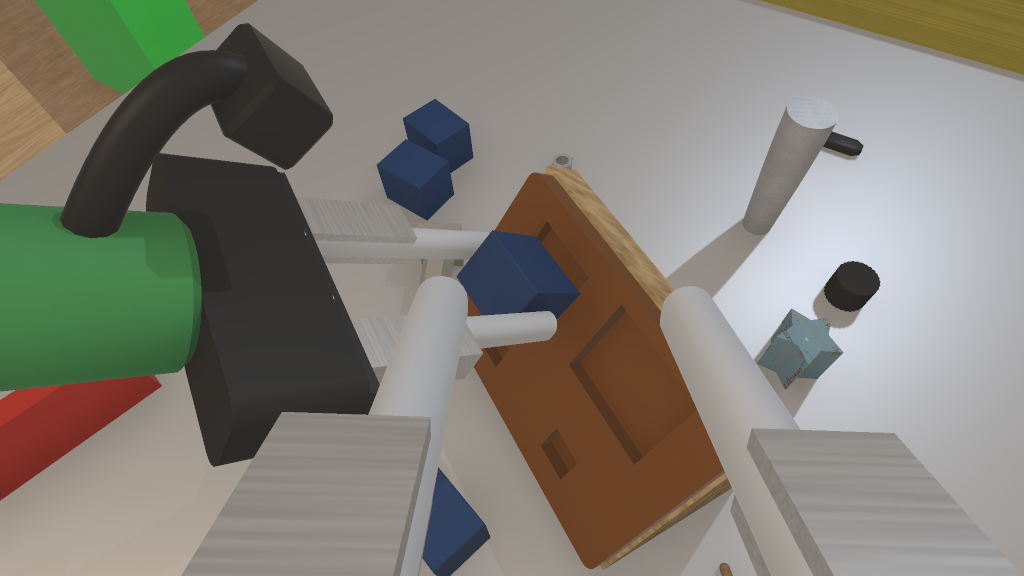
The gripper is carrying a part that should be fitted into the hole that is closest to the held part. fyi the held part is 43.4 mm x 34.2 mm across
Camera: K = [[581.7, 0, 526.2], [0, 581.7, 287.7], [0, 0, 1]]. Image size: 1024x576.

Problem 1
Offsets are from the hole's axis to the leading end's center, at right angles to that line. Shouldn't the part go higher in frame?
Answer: Yes
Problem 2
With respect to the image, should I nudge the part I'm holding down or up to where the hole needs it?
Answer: up
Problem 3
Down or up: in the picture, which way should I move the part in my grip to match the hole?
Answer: up
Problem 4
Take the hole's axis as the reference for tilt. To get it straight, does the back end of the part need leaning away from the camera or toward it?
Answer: Away from the camera
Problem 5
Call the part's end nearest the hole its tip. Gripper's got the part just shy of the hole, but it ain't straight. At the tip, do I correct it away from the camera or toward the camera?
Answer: Toward
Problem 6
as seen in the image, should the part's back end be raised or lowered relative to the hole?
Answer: it should be lowered.
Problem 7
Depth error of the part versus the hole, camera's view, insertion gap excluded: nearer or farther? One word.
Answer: nearer
